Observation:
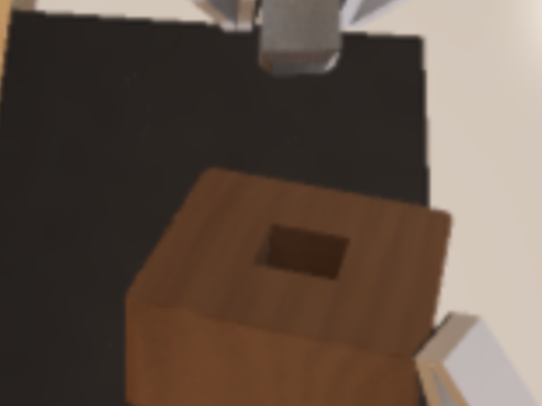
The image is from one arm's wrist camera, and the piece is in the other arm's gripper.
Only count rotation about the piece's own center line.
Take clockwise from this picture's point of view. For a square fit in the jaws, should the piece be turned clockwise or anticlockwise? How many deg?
clockwise, 28 deg

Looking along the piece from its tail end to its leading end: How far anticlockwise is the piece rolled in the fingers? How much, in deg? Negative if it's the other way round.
-28
